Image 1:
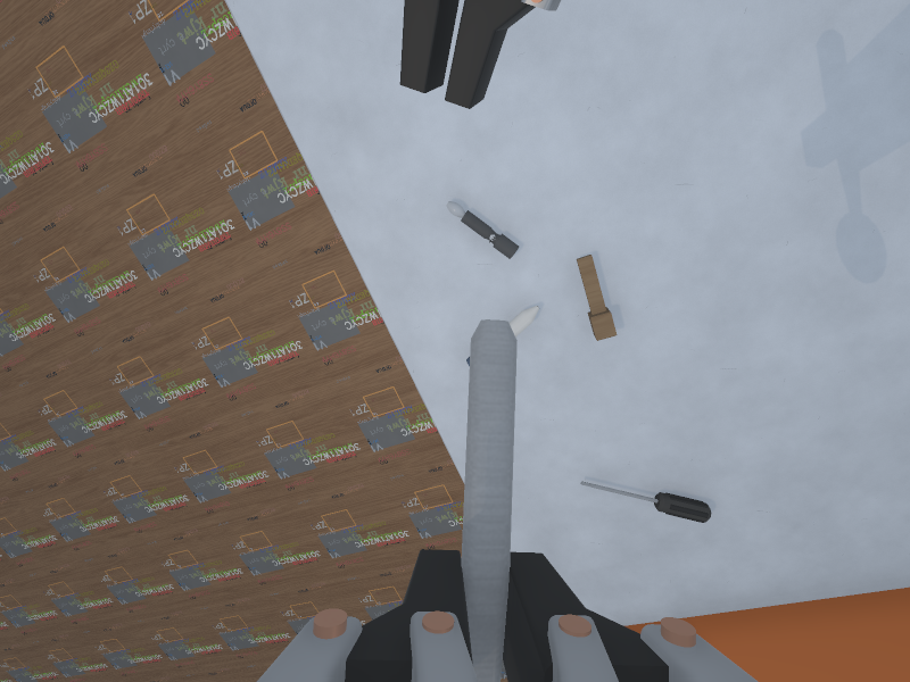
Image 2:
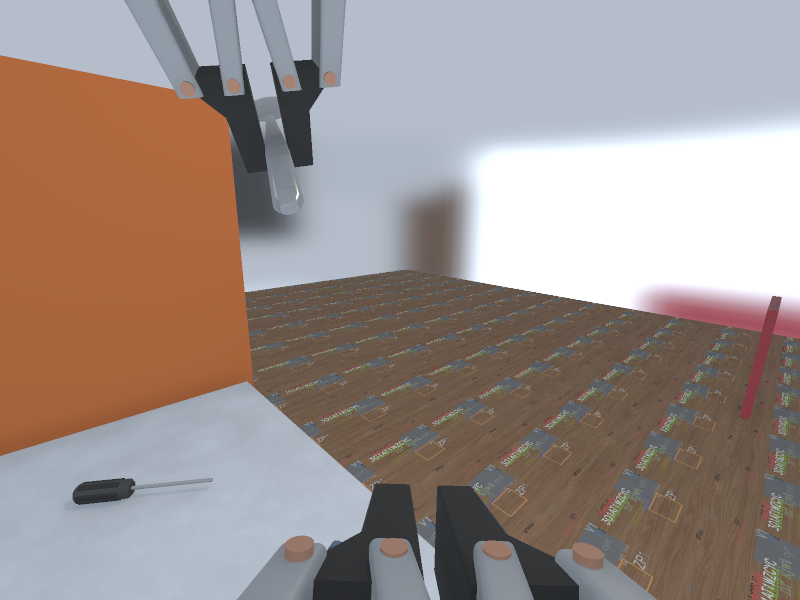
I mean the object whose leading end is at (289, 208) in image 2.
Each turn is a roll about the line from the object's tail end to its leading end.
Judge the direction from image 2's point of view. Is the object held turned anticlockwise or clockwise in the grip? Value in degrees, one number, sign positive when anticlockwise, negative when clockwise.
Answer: 5

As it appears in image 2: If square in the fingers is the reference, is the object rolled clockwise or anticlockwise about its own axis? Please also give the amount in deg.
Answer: Anticlockwise, 5°
